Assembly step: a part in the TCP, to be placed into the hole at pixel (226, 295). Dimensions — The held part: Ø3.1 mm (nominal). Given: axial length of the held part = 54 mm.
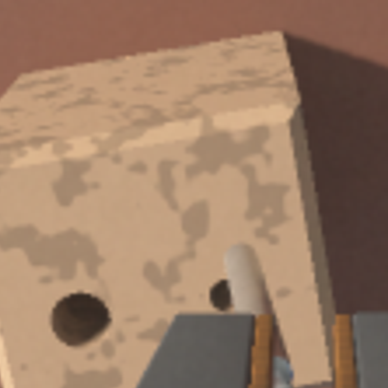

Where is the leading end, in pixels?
[240, 258]
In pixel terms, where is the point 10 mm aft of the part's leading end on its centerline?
[251, 300]
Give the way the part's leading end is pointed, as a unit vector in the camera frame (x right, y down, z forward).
[-0.14, -0.27, 0.95]
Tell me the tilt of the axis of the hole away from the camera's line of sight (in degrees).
21°
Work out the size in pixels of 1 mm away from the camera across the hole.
9.7
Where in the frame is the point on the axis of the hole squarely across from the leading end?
[226, 320]
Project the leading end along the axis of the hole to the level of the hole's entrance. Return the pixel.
[240, 236]
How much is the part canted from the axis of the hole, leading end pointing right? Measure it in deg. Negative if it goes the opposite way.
-5
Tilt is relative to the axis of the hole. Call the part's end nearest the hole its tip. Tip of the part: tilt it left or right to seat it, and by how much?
Right by 5°
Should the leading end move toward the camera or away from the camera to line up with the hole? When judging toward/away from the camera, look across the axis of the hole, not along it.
Away
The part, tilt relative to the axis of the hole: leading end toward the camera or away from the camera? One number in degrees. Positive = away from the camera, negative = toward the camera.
-1
